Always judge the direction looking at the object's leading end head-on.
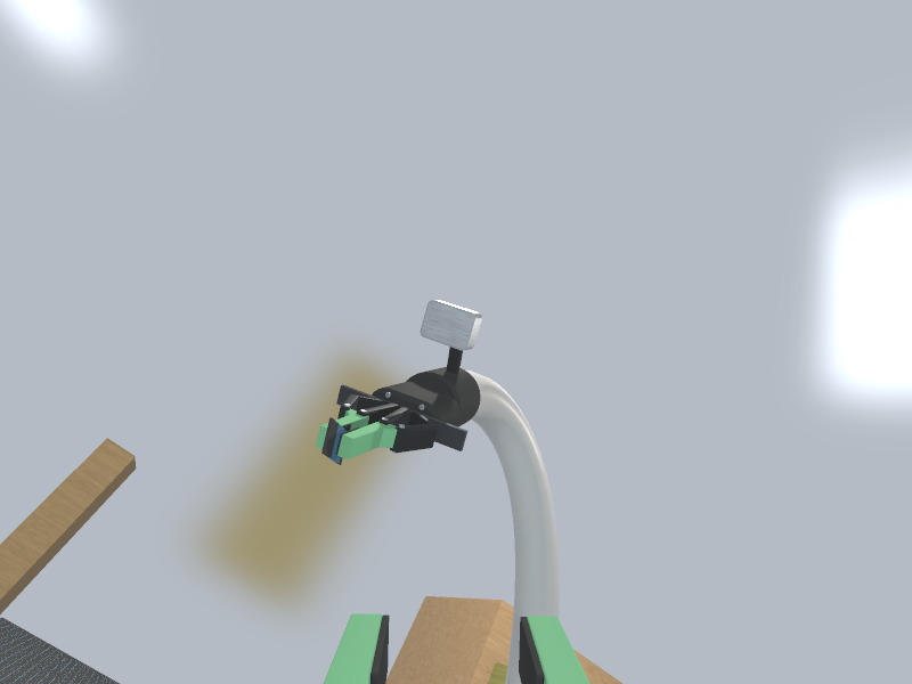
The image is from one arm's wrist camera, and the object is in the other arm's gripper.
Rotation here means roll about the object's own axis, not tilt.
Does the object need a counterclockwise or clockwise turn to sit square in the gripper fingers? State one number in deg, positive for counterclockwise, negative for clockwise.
-16
